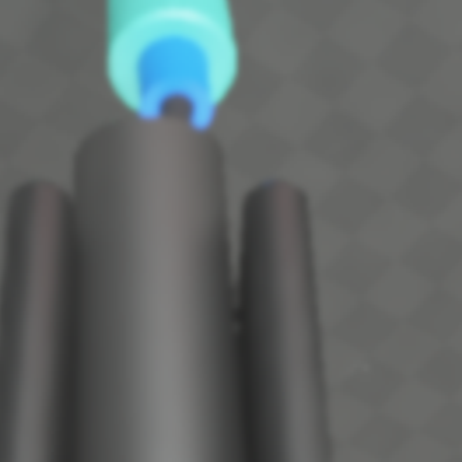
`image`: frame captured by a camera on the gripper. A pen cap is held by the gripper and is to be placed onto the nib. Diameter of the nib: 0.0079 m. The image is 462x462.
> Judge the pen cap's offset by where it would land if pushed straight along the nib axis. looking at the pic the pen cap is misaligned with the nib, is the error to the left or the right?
to the left

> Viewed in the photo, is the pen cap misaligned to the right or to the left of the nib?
Left

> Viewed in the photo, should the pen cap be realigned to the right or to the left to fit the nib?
Right

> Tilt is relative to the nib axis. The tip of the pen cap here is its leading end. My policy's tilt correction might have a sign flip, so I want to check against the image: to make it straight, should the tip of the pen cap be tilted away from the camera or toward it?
The tip should be tilted away from the camera.

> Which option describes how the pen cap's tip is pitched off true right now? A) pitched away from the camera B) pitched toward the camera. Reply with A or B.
B

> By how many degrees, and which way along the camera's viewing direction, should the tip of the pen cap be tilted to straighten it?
21° away from the camera

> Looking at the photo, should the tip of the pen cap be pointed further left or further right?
It should be pointed further left.

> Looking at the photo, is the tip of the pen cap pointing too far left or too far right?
It's pointing too far right.

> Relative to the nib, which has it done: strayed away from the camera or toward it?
toward
